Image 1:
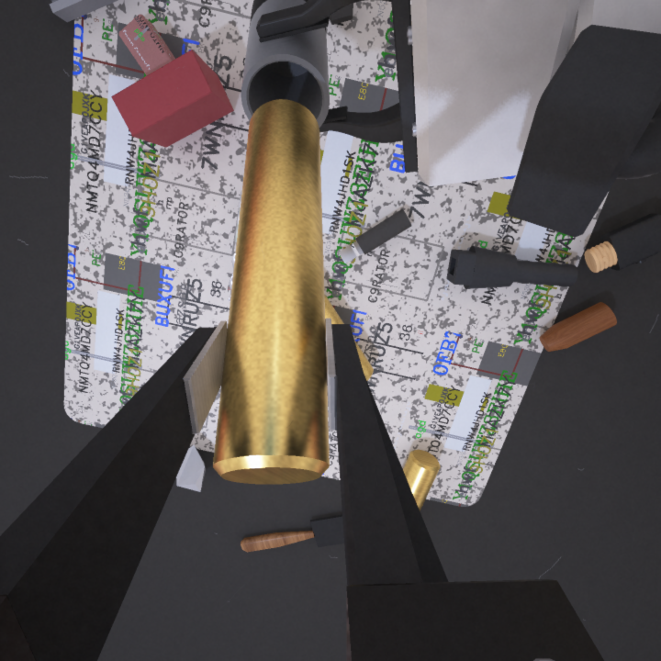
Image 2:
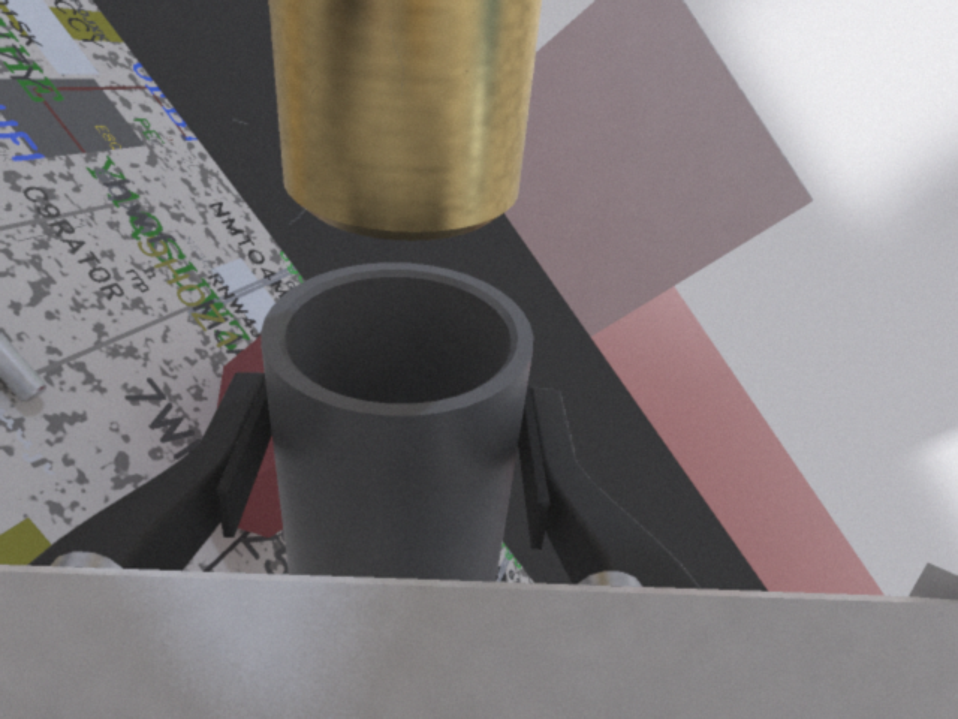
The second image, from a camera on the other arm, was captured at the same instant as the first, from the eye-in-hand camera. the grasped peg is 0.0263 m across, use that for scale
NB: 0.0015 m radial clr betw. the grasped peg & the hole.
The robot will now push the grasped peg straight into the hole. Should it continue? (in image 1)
Yes. It's lined up and straight, so push it straight in.
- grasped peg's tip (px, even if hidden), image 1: [284, 130]
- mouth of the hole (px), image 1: [285, 101]
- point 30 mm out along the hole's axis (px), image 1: [283, 151]
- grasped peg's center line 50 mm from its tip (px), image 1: [280, 231]
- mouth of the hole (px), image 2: [400, 327]
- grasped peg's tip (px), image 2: [403, 196]
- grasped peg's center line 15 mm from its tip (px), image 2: [406, 58]
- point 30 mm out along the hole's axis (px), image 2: [405, 90]
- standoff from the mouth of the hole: 18.1 mm
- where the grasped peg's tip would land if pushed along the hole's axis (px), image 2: [400, 327]
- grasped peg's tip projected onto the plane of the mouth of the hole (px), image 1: [285, 101]
